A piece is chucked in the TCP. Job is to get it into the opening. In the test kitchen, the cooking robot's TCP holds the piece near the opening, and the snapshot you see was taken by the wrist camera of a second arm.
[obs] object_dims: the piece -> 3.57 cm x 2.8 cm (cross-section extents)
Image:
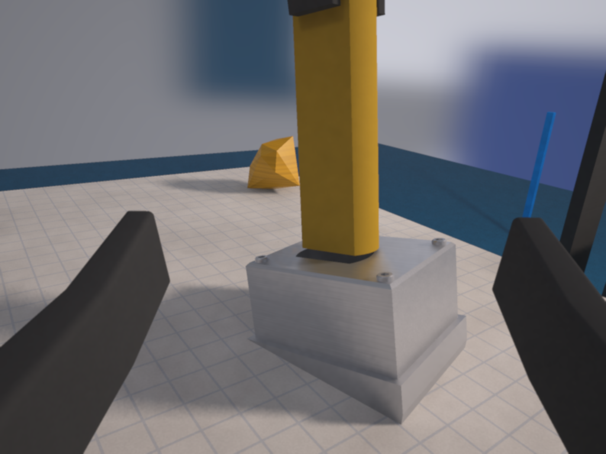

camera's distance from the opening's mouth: 21.1 cm
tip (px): (340, 247)
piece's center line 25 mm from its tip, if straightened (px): (335, 194)
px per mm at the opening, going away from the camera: 0.6
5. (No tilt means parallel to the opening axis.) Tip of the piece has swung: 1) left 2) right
1
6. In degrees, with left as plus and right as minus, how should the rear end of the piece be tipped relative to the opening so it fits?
+4°
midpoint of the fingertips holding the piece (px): (339, 14)
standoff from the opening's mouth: 0.15 cm
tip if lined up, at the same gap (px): (334, 250)
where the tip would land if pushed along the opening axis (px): (340, 250)
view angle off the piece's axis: 77 deg
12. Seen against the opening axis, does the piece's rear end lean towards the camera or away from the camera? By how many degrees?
away, 3 deg
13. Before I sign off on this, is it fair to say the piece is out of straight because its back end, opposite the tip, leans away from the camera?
Yes
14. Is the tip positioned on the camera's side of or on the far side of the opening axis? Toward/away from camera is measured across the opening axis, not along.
far side
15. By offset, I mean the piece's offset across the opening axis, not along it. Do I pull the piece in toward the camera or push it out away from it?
Pull it in toward the camera, 4.4 mm.
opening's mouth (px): (334, 253)
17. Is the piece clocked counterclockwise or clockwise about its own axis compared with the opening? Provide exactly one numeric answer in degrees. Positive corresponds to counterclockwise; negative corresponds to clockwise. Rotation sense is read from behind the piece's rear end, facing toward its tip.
-1
